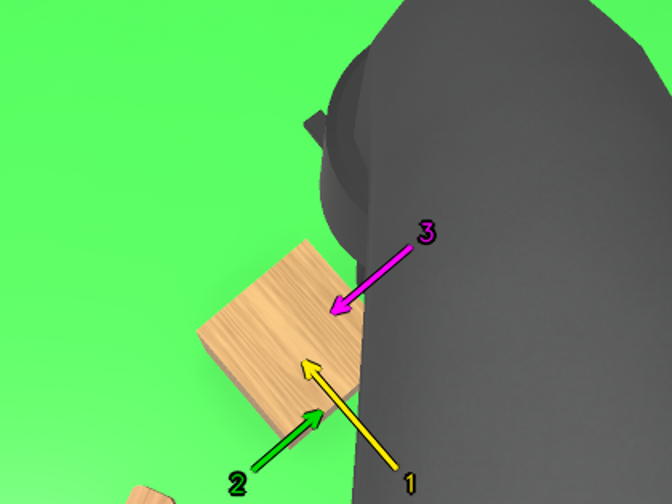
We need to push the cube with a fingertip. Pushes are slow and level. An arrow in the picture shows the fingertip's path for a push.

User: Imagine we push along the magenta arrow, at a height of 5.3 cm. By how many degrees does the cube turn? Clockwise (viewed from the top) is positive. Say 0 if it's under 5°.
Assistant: 0
